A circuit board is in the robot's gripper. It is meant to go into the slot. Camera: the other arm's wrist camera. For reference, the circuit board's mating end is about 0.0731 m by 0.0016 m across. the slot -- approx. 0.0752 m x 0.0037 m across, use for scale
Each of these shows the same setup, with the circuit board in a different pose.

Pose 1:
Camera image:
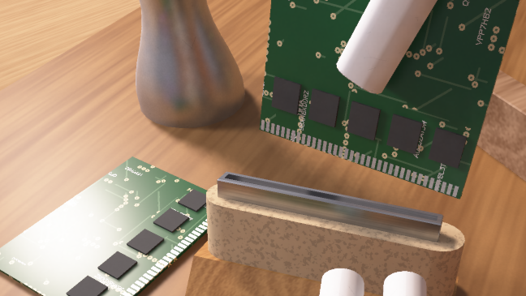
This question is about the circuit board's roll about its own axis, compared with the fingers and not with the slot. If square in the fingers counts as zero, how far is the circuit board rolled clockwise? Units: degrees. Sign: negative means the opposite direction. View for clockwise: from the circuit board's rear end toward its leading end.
4.0

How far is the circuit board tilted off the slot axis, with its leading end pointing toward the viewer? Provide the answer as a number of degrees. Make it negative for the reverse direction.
0.0

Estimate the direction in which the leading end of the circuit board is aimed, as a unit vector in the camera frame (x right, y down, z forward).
[-0.18, 0.85, 0.49]

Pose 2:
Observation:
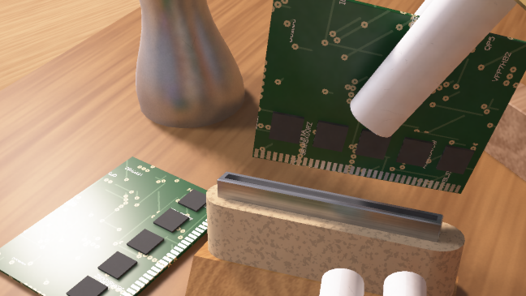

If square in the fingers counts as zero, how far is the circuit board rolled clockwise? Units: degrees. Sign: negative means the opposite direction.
-16.7

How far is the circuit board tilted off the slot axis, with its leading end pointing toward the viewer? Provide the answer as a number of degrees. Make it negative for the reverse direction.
-17.0

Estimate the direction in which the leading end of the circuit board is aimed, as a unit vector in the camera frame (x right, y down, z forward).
[-0.25, 0.66, 0.71]

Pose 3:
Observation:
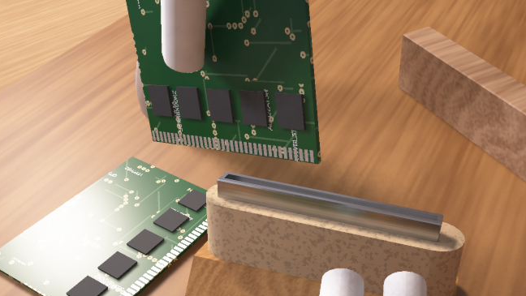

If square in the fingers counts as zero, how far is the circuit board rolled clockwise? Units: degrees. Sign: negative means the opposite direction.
-31.5

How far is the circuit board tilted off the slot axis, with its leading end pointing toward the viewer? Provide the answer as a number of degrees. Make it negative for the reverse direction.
8.6

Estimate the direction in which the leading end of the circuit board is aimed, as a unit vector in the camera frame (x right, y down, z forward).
[0.04, 0.92, 0.38]

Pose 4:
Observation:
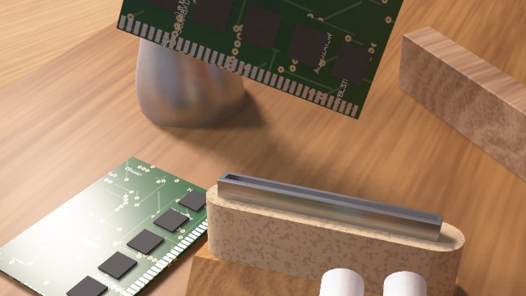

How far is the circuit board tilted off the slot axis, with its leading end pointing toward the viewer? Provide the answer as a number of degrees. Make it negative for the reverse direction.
11.5

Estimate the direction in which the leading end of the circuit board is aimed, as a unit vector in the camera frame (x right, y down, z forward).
[-0.36, 0.90, 0.26]

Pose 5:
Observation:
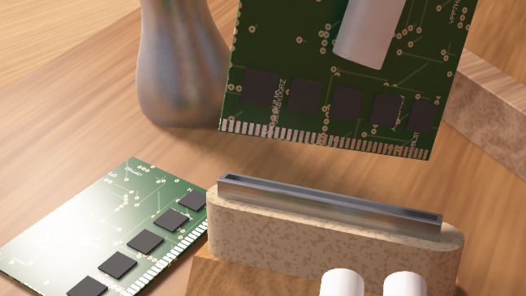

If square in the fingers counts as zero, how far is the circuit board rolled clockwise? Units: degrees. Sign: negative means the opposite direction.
-0.1

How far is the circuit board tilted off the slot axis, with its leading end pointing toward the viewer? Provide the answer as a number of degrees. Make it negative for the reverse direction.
7.2

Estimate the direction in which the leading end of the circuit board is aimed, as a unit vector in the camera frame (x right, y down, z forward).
[-0.25, 0.90, 0.37]

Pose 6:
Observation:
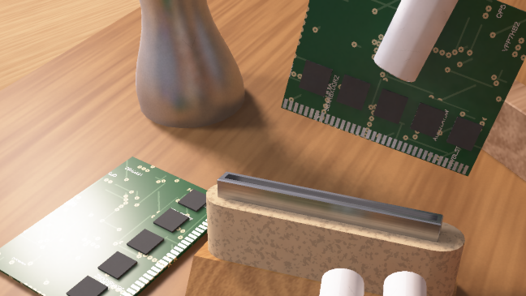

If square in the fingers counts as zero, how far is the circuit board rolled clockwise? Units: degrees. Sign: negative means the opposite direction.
-9.3

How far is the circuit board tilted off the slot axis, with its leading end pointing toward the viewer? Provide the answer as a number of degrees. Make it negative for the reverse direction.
-1.9

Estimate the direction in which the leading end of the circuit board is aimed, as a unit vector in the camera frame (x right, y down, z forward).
[-0.32, 0.80, 0.50]

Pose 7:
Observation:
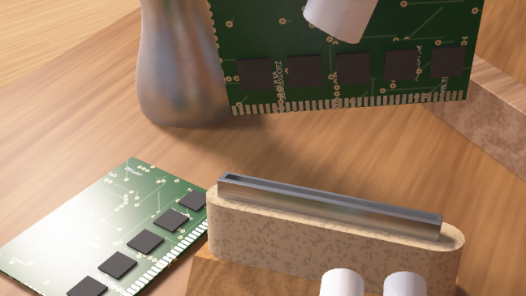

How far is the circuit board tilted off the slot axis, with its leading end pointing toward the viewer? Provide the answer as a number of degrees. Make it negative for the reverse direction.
-20.5

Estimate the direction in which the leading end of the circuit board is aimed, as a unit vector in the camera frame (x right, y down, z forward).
[-0.02, 0.64, 0.77]
